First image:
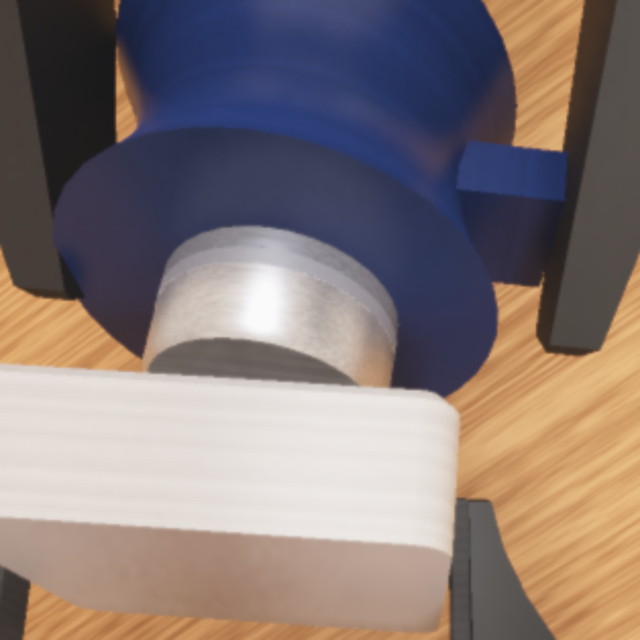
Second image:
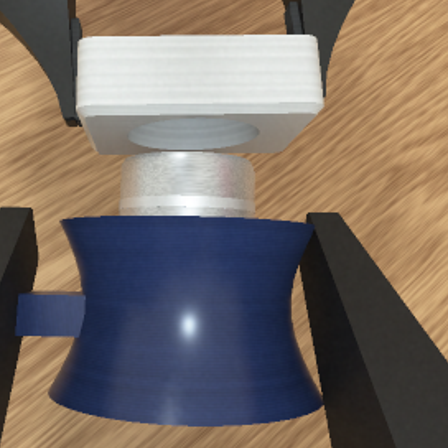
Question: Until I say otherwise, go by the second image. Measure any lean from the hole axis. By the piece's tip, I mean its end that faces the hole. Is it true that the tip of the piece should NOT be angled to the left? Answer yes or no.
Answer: no
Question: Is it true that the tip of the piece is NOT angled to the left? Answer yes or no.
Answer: yes
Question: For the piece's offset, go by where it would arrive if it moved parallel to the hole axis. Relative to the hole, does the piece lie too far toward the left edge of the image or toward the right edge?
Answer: It lies too far toward the left edge.
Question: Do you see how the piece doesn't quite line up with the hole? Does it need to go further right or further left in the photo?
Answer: It needs to go further right.
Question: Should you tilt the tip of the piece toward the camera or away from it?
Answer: away
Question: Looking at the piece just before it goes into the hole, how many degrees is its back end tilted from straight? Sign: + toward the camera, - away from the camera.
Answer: -2°
